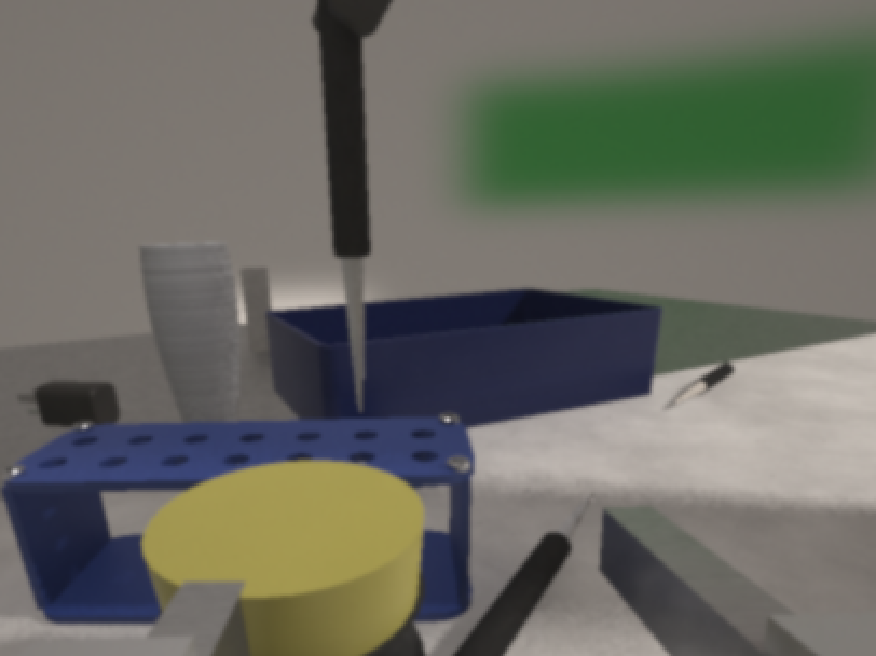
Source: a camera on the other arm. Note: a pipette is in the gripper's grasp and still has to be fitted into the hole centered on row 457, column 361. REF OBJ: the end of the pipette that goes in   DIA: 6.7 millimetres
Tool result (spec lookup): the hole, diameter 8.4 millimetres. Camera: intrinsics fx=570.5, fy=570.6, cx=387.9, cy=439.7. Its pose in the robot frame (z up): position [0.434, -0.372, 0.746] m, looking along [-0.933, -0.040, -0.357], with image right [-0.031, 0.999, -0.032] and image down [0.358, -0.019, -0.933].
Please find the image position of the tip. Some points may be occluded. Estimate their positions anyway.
(360, 411)

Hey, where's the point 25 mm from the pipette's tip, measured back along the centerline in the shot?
(356, 332)

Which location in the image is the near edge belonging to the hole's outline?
(361, 462)

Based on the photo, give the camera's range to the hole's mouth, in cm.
17.5 cm

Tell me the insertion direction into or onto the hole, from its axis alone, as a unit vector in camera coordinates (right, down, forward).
[0.03, 0.93, 0.36]

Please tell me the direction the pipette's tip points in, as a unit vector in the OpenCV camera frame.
[0.03, 0.94, 0.35]

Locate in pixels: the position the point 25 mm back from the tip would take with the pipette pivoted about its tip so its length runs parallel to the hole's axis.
(356, 332)

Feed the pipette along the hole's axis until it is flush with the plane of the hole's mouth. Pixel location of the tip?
(362, 443)

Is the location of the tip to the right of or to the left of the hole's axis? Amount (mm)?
0 mm

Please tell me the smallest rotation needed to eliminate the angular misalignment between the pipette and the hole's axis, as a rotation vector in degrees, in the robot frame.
[0, 0, 0]

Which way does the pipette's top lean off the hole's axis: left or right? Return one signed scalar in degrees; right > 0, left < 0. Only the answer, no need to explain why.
0

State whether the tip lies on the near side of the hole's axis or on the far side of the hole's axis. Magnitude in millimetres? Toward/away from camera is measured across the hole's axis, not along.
12 mm to the far side

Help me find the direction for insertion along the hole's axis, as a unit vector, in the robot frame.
[0.00, 0.00, -1.00]

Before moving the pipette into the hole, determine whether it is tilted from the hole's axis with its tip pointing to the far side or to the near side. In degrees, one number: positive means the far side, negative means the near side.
0

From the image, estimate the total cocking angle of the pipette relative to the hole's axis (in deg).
0
